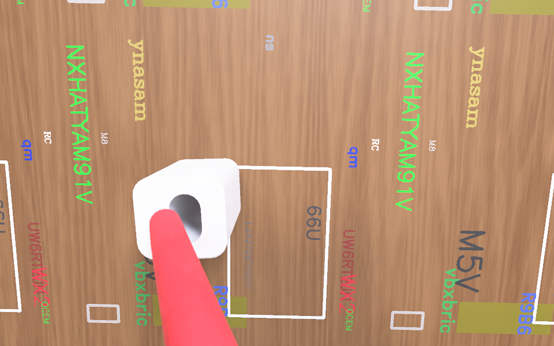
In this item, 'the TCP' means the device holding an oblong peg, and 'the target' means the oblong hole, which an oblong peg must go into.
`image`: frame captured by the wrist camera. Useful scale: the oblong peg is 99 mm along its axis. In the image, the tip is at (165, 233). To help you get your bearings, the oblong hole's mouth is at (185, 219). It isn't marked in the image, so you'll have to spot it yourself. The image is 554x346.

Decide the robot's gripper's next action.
Swing the oblong peg's back end 20.8 degrees to the left, pivoting on its tip. Move the oblong peg 6.2 mm to the right and 3.9 mm toward the top of the picture. Then push it straight in.

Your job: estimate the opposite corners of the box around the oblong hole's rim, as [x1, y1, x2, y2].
[168, 194, 202, 243]

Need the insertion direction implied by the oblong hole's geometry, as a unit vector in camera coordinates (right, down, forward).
[0.01, -0.16, 0.99]

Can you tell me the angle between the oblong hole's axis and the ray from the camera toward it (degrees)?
20.9 degrees

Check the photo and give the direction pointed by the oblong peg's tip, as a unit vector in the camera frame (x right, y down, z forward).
[-0.35, -0.15, 0.92]

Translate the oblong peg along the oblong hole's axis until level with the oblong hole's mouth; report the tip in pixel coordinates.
(169, 229)
